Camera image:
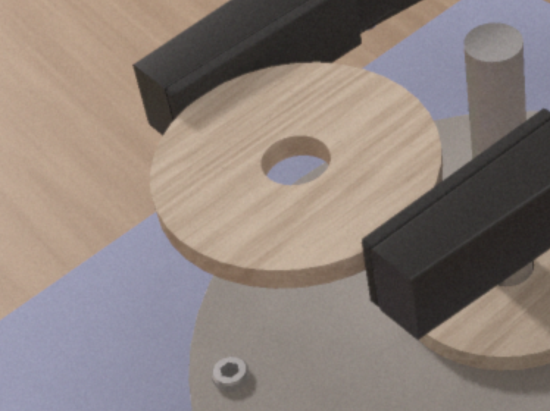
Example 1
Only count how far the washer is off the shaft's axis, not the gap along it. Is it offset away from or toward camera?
Toward
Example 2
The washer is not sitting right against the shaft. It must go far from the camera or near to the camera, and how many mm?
Far from the camera, by 27.8 mm.
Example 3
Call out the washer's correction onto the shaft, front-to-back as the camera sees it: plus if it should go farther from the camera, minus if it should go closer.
+27.8 mm
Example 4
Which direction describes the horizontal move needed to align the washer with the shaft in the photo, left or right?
Right
